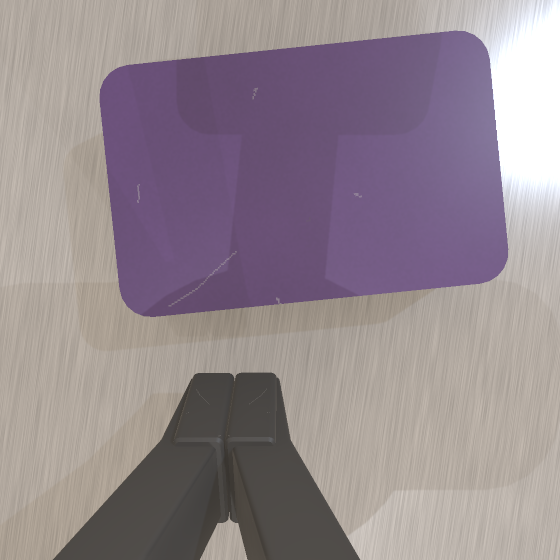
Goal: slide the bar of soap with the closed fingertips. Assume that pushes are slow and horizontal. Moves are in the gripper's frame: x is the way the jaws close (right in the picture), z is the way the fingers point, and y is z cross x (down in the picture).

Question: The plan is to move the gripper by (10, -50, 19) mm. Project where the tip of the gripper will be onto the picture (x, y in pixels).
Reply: (280, 162)

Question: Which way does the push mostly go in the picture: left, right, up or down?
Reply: up

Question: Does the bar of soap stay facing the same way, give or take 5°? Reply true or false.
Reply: false
